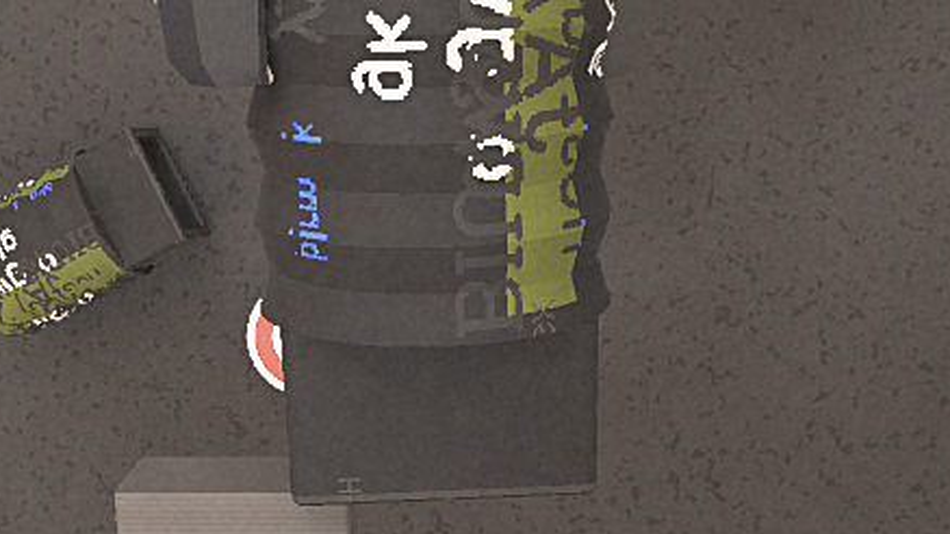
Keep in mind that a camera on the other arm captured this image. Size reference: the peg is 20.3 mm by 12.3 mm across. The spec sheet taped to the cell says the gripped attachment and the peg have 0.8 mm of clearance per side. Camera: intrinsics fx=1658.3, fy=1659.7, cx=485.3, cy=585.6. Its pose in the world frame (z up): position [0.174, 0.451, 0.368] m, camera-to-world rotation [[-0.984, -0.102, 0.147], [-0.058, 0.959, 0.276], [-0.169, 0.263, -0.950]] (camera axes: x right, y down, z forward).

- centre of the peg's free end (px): (240, 474)
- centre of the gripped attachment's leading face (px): (440, 465)
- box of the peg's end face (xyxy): [112, 457, 358, 493]
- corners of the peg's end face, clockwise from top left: (140, 457), (358, 457), (348, 493), (112, 493)
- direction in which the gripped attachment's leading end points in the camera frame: [0.02, 0.91, 0.41]
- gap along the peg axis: 1 mm
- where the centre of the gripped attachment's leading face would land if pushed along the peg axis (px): (440, 478)
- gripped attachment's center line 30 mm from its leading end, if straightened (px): (437, 114)
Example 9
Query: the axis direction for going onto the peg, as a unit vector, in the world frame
[-0.05, 1.00, -0.06]
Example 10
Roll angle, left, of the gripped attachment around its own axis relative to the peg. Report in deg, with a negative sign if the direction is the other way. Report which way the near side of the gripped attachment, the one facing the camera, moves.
-4
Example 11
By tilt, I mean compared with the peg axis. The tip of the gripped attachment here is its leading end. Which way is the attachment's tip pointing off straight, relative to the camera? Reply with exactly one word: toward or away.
away
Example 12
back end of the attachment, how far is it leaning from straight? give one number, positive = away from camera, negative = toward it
-5°
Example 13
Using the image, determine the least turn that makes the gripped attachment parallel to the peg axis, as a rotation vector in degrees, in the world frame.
[5, 0, 0]
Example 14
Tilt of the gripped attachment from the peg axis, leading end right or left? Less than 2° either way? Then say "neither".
neither
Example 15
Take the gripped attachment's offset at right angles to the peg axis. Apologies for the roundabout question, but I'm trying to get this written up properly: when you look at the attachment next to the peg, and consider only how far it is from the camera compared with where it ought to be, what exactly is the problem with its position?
It's too close to the camera
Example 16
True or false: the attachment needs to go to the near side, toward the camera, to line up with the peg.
False
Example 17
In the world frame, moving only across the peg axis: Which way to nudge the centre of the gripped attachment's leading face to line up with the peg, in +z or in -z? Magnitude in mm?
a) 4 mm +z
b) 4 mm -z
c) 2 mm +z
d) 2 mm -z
c
